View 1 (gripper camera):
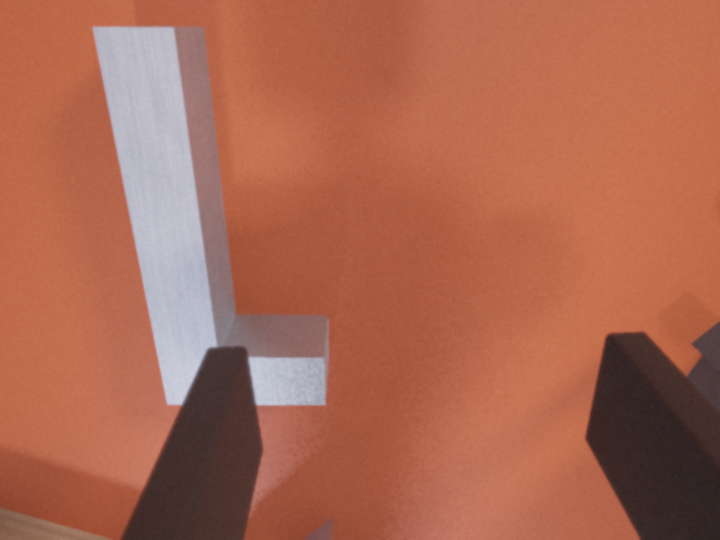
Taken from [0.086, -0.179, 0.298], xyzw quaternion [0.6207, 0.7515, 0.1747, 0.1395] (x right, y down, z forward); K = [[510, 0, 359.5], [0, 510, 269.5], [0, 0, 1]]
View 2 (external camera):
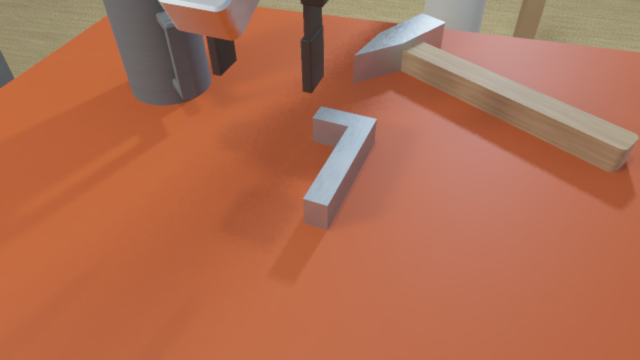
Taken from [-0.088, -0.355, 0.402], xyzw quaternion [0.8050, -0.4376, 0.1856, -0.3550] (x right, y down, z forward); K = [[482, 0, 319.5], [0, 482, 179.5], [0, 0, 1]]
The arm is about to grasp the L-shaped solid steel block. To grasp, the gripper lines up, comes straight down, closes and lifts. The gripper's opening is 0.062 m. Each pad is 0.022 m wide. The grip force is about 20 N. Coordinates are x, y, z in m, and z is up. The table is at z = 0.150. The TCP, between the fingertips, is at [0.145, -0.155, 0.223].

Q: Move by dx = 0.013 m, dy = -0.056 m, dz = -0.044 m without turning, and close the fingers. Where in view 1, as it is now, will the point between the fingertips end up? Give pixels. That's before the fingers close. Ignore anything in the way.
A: [185, 294]

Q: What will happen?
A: The fingers miss it, and close on air.
